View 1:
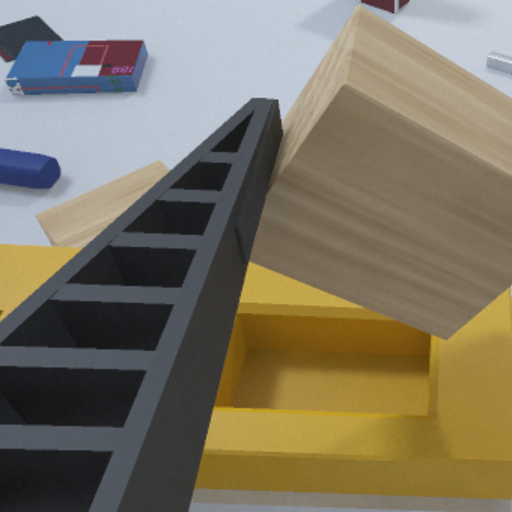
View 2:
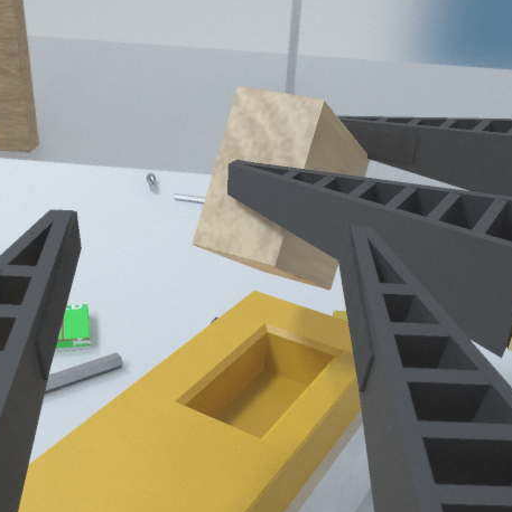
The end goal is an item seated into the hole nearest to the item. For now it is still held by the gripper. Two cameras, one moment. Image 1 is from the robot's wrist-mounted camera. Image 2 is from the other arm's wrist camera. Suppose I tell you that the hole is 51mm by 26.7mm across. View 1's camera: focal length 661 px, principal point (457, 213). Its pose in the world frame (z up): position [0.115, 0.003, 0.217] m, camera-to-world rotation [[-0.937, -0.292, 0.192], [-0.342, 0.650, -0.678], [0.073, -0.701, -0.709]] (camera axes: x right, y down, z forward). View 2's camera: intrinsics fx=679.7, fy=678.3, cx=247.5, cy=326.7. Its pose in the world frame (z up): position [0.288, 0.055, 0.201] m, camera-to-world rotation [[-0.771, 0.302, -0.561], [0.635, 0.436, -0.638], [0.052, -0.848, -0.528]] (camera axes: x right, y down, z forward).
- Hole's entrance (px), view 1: (327, 357)
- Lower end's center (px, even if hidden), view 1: (350, 253)
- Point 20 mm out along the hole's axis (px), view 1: (321, 308)
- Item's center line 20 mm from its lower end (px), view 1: (399, 198)
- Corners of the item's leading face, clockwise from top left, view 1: (255, 167), (443, 254), (443, 339), (228, 253)
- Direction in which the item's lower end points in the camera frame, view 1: [-0.58, 0.59, 0.56]
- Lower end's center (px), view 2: (267, 269)
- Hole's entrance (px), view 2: (264, 374)
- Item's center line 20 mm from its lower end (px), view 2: (285, 206)
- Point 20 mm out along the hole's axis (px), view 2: (269, 321)
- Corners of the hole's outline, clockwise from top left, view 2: (184, 400), (267, 327), (336, 351), (261, 433)
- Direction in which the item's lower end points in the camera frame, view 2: [-0.28, 0.96, 0.05]
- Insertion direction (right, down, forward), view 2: [-0.05, 0.85, 0.53]
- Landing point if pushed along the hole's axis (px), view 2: (260, 359)
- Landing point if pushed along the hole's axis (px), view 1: (355, 340)
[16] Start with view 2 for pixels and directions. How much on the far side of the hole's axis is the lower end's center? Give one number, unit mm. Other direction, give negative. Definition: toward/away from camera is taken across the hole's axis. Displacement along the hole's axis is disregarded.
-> 8.1
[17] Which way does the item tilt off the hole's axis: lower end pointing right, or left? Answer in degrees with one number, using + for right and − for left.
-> -12.1
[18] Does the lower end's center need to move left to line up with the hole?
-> No
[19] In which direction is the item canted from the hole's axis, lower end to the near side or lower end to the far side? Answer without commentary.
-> Near side
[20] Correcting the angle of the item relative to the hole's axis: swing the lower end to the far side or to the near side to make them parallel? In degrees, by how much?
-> Far side, 29.2°
